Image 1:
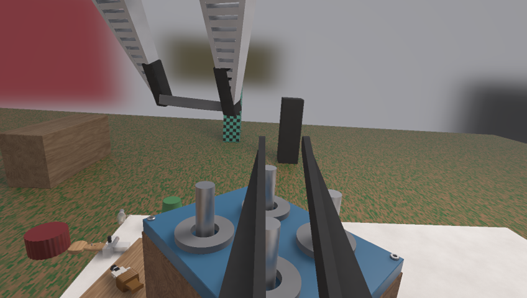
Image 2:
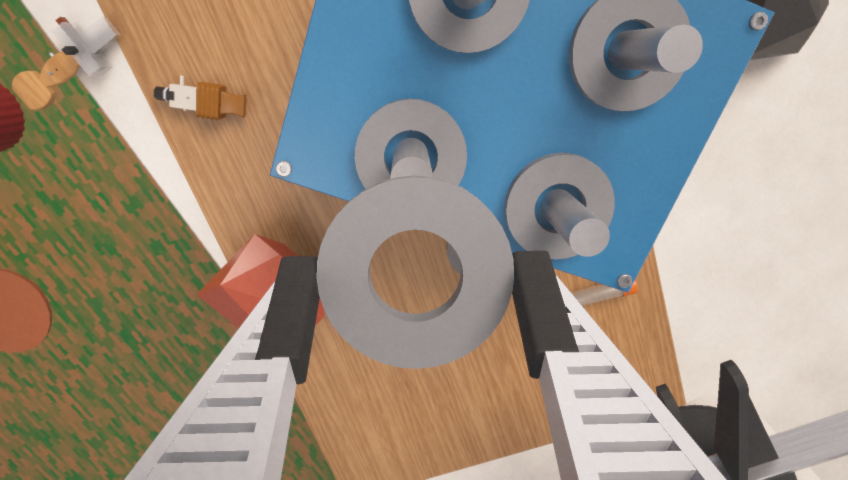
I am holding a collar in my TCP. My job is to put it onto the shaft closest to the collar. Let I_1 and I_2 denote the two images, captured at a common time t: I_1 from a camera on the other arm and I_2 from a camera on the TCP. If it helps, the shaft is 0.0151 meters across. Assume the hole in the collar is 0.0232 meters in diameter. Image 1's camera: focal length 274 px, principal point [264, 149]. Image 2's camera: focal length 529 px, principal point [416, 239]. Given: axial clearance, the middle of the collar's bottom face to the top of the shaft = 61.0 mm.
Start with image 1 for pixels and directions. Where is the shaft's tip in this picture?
[205, 184]
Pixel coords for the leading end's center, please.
[196, 107]
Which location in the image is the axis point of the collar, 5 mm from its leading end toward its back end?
[196, 100]
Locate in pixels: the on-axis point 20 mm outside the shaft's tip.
[205, 160]
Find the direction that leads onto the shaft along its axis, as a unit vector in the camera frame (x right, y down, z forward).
[-0.06, 0.96, 0.28]
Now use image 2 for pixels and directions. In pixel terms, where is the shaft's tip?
[411, 177]
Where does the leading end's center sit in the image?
[415, 270]
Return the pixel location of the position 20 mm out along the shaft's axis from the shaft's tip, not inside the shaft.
[412, 191]
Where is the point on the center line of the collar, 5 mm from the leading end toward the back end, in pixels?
[415, 275]
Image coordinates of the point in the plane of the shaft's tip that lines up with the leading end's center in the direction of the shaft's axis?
[412, 205]
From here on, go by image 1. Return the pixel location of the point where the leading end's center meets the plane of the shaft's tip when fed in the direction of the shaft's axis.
[196, 189]
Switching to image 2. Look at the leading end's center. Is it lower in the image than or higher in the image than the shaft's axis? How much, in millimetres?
10.3 mm lower
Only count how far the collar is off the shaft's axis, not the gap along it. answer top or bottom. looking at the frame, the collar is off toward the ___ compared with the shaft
bottom
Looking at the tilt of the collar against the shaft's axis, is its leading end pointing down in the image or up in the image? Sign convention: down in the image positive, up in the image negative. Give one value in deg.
+7.7
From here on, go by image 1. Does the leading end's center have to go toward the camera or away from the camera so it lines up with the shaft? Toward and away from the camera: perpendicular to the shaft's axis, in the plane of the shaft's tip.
Away
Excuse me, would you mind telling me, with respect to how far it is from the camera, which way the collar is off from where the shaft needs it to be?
Too near the camera
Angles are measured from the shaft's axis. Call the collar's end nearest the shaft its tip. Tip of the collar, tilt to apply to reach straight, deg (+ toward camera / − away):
-6.3°
